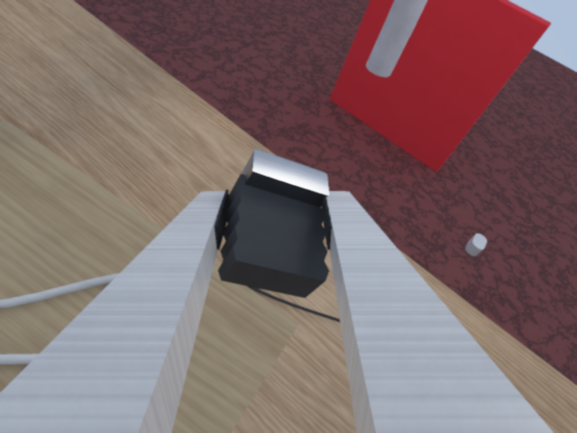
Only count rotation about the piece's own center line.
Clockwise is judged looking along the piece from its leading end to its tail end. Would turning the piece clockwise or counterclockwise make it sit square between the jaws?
Clockwise
